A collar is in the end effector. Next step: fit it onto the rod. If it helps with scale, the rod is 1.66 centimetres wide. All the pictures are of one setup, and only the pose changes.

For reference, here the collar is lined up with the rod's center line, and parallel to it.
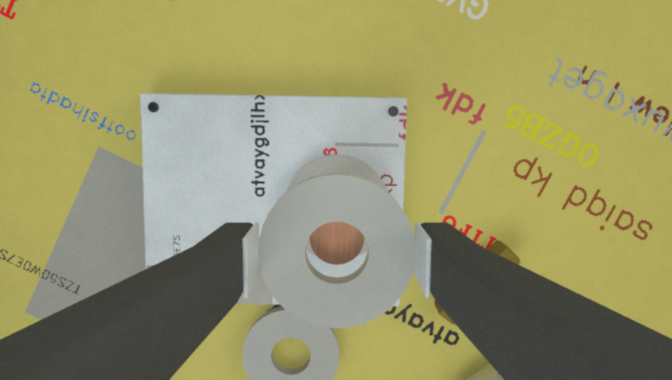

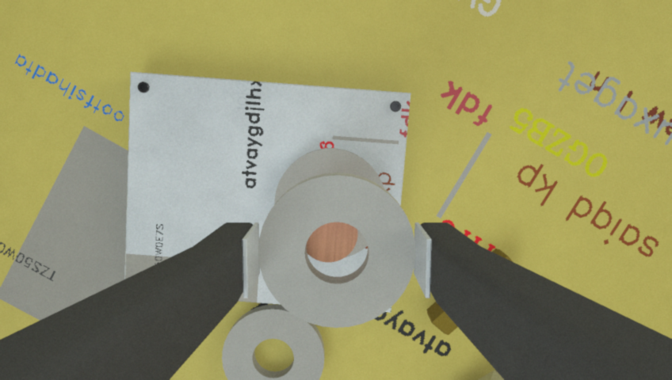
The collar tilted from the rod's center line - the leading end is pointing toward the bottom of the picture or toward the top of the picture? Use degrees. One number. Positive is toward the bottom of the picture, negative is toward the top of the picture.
-2
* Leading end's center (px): (337, 247)
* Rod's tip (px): (328, 233)
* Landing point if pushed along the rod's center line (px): (337, 246)
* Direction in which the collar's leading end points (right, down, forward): [0.01, -0.15, 0.99]

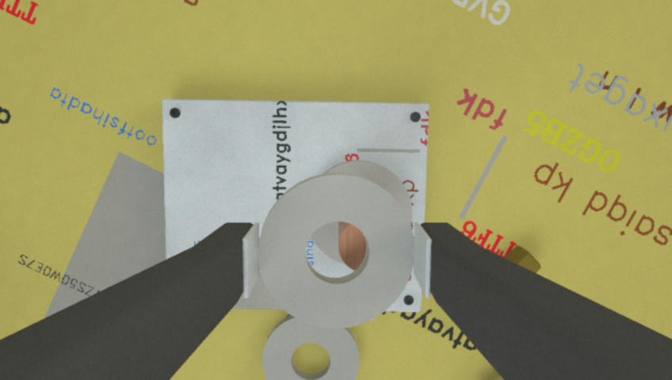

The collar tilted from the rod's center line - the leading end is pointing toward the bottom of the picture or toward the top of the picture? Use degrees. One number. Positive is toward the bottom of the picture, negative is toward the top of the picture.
1
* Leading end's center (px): (335, 247)
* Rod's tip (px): (365, 246)
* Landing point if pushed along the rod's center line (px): (335, 238)
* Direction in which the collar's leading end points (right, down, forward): [-0.10, -0.11, 0.99]

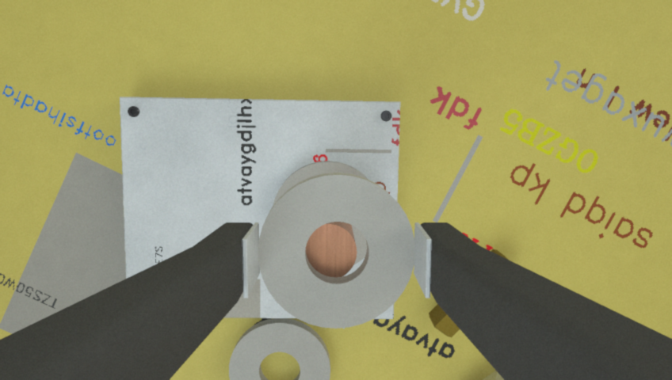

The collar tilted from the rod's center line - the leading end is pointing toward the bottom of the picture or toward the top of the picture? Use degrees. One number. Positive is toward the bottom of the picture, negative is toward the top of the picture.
0
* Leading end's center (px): (336, 247)
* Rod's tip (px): (327, 252)
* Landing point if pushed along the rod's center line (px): (336, 246)
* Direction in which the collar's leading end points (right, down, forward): [-0.05, -0.12, 0.99]

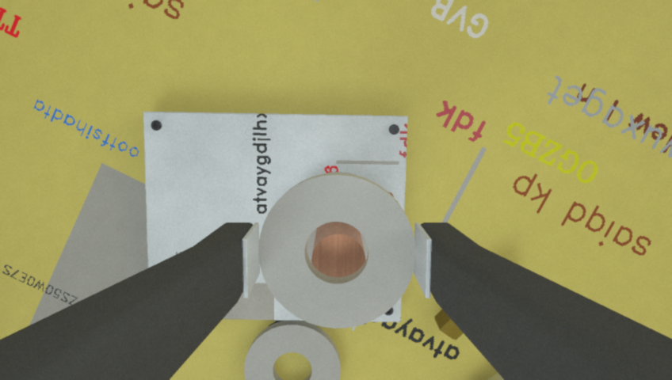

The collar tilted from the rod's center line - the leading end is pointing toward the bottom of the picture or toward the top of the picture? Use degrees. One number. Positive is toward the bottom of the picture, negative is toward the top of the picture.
0
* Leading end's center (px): (337, 247)
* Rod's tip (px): (338, 260)
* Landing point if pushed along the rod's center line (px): (337, 237)
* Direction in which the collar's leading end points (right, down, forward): [0.05, -0.12, 0.99]

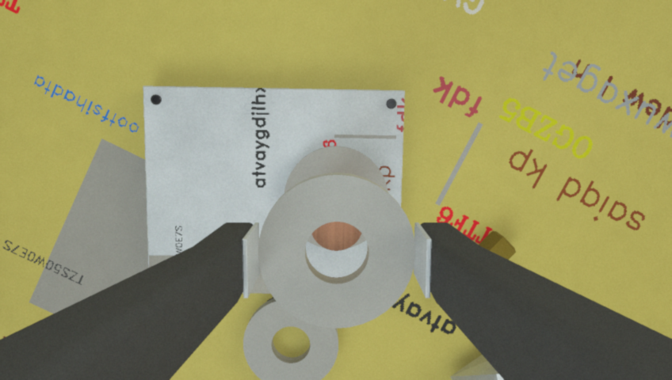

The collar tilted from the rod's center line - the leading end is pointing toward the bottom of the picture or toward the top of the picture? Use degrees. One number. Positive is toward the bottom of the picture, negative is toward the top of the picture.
0
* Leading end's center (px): (336, 247)
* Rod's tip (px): (336, 224)
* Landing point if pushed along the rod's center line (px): (336, 234)
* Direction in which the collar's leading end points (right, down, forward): [-0.02, -0.12, 0.99]

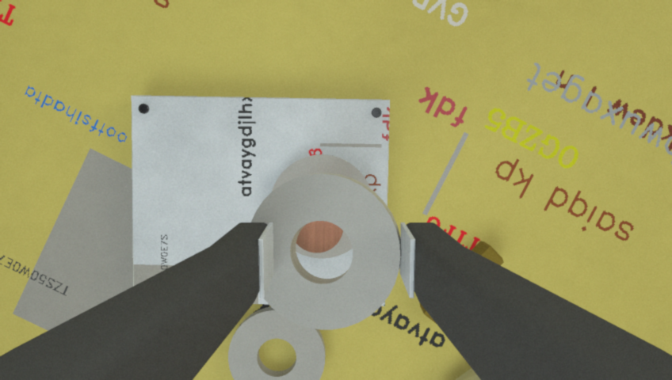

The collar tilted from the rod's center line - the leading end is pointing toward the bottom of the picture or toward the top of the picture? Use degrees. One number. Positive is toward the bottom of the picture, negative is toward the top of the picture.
0
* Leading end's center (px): (325, 248)
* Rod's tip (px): (316, 226)
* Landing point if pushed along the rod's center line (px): (326, 238)
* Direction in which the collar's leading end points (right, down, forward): [0.19, -0.06, 0.98]
